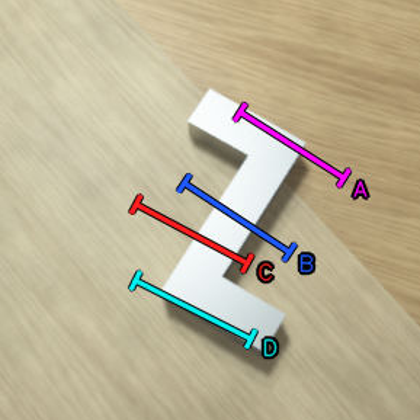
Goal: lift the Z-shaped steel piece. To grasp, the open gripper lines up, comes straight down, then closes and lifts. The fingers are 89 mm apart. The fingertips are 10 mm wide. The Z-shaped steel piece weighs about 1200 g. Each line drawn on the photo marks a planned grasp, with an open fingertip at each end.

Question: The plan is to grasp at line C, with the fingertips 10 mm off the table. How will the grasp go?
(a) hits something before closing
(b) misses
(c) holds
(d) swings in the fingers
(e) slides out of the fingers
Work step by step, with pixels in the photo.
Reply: Open fingertips: (136, 204) and (247, 263)
Way in: clear.
The fingers overlap it by 12 mm from their tips.
Width at the pads: 32 mm
Once gripped, the pads press on it about 10° from head-on.
Weight: about 1200 g
Center of mass: (234, 220), 23 mm horizontally from the middle of where it's gripped
That's more twist than the pads can resist.
Answer: d
